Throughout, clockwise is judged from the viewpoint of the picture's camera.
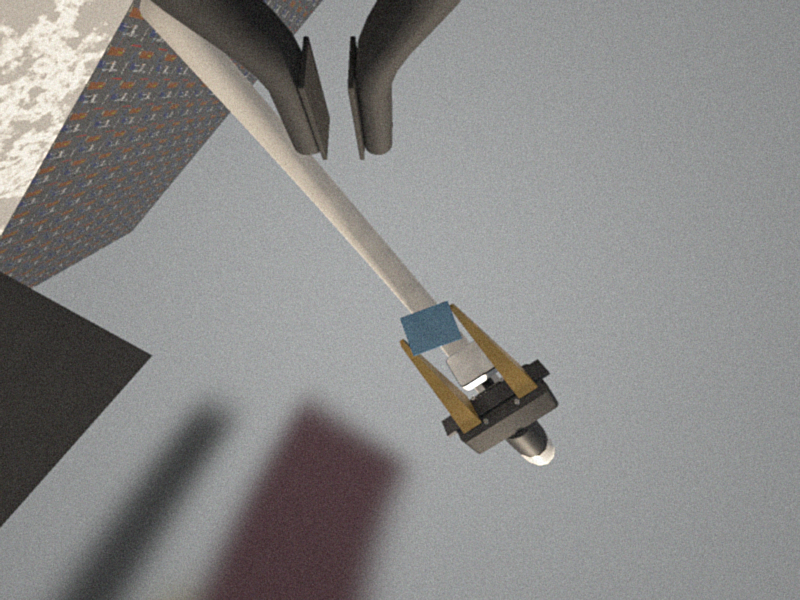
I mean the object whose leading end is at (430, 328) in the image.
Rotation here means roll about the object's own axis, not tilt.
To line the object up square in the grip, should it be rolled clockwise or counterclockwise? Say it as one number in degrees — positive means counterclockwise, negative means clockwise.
15
